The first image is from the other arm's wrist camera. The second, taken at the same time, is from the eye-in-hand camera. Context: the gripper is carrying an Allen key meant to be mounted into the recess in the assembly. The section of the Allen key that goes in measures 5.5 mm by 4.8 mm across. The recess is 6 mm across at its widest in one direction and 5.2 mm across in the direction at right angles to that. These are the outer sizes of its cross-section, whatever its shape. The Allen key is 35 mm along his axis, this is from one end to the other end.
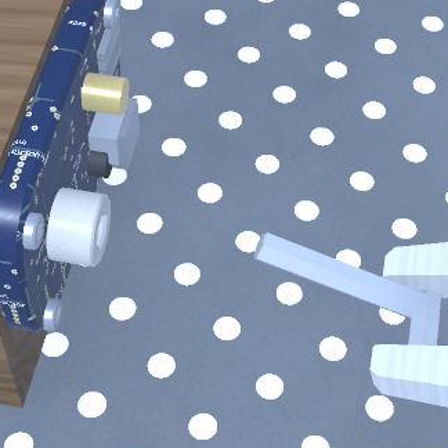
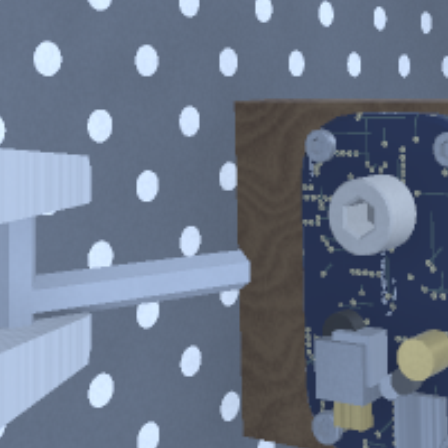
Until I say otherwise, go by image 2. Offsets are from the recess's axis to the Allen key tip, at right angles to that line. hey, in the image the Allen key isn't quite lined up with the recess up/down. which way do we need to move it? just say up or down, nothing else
up
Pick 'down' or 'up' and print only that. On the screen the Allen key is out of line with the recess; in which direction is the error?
down
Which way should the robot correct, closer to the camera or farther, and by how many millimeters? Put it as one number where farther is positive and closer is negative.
-3.4 mm
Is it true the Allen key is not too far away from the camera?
No
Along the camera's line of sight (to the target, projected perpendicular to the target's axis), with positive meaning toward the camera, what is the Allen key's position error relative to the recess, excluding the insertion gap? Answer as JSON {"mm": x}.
{"mm": -3.4}
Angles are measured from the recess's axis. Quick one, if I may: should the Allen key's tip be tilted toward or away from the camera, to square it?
Away
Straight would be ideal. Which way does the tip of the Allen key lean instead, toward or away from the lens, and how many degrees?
Toward the lens, 18°
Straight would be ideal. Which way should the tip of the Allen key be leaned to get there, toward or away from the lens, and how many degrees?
Away from the lens, 18°
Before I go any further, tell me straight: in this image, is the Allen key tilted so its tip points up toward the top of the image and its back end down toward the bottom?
No
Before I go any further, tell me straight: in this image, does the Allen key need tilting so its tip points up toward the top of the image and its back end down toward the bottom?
Yes
